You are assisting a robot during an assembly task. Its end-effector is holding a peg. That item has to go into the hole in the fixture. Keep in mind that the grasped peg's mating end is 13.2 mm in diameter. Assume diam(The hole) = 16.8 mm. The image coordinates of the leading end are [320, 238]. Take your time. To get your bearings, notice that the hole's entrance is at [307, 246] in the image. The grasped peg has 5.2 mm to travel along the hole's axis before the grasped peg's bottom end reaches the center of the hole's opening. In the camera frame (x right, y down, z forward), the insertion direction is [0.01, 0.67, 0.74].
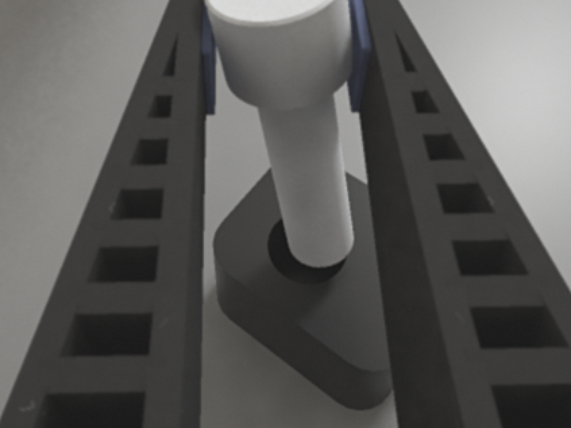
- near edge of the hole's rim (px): [302, 283]
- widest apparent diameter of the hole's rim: 81 px
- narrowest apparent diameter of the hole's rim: 73 px
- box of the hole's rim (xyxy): [267, 210, 347, 284]
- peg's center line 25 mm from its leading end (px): [305, 155]
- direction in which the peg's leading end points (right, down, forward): [0.17, 0.77, 0.62]
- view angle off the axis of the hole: 28°
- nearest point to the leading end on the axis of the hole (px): [308, 233]
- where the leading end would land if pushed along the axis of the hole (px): [319, 250]
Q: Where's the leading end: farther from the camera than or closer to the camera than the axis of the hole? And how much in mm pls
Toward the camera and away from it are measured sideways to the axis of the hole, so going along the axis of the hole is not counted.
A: 0.7 mm closer
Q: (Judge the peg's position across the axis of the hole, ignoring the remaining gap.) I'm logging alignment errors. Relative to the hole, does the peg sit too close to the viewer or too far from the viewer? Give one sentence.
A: It sits too close to the viewer.
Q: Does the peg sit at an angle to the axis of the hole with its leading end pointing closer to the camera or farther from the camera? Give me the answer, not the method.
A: closer
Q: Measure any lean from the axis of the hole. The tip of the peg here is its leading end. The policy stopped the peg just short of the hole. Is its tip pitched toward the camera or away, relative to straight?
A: Its tip is pitched toward the camera.
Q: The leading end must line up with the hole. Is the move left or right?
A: left
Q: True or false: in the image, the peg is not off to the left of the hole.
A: True
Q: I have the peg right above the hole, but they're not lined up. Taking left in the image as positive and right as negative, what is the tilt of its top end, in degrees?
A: 11°
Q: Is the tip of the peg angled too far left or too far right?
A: Too far right
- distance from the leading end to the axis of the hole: 2.6 mm
